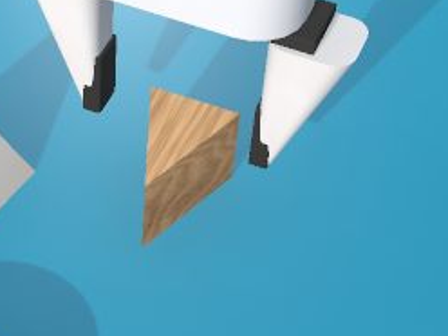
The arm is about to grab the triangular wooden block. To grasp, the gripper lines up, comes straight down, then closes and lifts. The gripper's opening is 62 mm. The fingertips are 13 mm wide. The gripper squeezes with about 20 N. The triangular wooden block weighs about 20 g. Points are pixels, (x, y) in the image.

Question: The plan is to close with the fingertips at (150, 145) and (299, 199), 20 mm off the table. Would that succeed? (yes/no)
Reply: no
